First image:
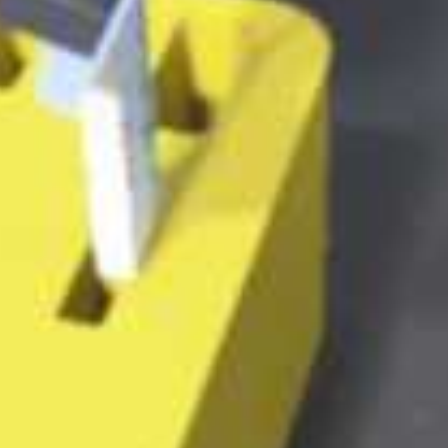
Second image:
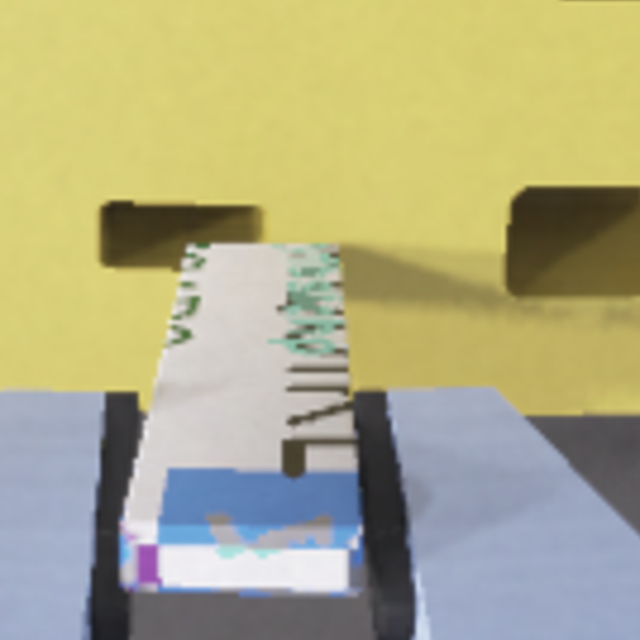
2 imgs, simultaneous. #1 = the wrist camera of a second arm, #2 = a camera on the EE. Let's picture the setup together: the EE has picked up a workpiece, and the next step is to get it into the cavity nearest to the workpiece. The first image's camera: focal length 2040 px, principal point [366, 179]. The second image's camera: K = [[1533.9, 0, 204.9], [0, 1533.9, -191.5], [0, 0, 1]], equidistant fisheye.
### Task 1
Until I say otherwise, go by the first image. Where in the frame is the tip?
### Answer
[131, 241]
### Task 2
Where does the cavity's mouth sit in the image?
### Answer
[97, 280]
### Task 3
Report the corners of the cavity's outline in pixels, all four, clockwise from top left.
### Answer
[92, 234], [140, 243], [102, 329], [51, 319]
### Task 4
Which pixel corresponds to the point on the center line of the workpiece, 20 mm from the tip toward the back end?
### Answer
[122, 136]
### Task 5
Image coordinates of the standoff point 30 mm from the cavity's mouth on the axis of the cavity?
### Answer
[84, 109]
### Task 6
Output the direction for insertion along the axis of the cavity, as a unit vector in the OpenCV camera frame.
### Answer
[-0.03, 0.75, 0.66]
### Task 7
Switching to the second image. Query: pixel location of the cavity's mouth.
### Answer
[183, 237]
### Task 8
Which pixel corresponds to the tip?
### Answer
[263, 264]
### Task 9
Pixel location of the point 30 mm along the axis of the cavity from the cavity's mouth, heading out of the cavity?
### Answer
[178, 347]
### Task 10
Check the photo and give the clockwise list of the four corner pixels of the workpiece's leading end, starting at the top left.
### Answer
[192, 244], [334, 245], [334, 284], [192, 283]
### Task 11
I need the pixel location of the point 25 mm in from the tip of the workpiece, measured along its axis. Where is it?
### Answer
[256, 356]
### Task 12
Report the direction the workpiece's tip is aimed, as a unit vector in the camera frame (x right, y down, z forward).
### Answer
[0.06, -0.02, 1.00]
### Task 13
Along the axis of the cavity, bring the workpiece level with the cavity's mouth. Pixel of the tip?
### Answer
[263, 262]
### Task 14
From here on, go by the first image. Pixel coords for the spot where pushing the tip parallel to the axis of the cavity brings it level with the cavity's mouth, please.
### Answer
[131, 244]
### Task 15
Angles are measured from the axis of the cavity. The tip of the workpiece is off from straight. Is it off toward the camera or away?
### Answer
away
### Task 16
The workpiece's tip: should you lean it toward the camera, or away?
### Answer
toward
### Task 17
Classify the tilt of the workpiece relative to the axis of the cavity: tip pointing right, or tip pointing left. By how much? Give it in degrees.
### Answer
1 degree right
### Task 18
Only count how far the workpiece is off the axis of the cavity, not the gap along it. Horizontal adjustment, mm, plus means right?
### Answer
-5 mm
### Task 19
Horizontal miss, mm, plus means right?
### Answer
5 mm
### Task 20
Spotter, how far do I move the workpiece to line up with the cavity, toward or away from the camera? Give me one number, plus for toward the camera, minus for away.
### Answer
+7 mm
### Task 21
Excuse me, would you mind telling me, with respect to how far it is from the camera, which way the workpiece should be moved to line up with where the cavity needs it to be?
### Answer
Nearer the camera
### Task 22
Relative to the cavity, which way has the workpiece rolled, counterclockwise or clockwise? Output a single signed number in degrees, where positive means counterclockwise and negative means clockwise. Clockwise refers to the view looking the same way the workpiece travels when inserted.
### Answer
2
